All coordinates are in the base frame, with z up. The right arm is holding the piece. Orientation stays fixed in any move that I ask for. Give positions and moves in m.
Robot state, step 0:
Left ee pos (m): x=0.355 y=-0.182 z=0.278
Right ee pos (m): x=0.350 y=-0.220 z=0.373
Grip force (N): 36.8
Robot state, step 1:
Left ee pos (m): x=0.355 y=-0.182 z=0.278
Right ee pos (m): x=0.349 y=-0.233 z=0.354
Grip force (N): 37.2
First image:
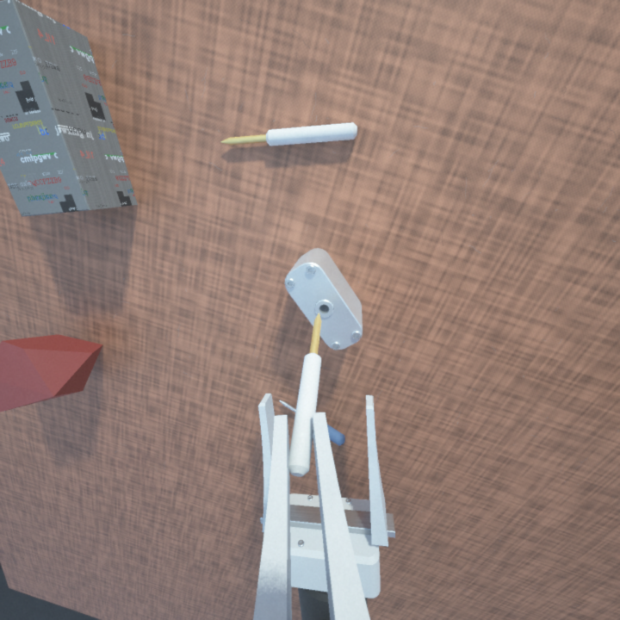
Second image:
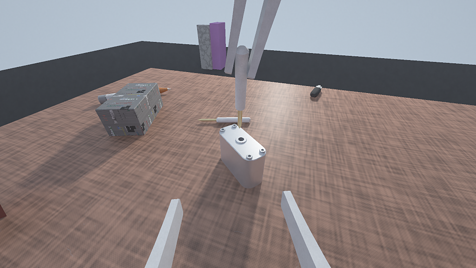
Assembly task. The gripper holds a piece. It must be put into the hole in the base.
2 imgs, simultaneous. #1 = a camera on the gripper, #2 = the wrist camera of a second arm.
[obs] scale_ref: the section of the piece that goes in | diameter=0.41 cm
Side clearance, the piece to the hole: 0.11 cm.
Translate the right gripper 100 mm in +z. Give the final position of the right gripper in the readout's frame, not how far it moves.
x=0.349 y=-0.233 z=0.454
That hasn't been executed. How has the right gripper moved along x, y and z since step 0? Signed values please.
x=-0.001 y=-0.013 z=-0.019
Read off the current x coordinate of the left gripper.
0.355 m
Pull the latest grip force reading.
37.2 N
